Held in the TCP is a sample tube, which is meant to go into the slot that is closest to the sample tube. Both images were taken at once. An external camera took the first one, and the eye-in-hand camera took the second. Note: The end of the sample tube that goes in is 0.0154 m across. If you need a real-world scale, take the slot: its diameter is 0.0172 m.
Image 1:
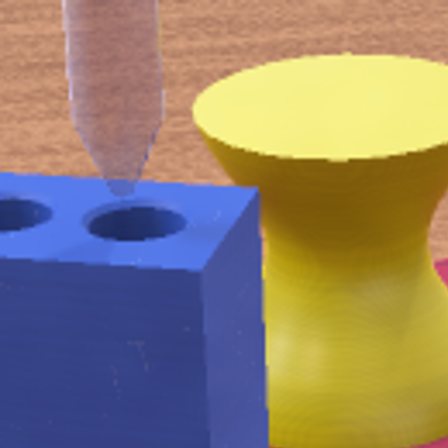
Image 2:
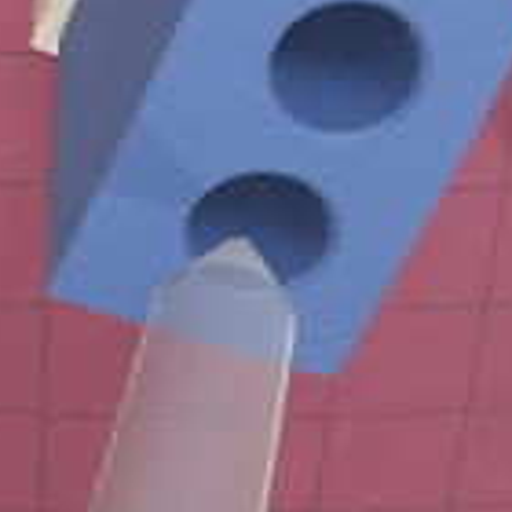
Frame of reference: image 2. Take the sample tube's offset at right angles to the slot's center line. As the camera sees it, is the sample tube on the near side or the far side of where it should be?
the near side
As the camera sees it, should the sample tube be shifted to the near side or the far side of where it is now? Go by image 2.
the far side
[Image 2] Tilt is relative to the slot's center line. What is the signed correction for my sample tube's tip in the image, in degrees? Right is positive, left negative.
-10.6°
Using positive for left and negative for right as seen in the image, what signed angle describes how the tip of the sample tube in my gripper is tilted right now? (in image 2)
-10.6°
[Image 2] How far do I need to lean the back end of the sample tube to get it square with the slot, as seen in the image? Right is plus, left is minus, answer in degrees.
10.6°
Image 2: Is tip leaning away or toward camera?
away
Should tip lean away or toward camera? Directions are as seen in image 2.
toward
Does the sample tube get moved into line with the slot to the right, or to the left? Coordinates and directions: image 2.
right
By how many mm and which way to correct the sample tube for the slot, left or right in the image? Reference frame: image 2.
2.6 mm right
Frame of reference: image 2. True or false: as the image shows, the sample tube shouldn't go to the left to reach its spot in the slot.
True
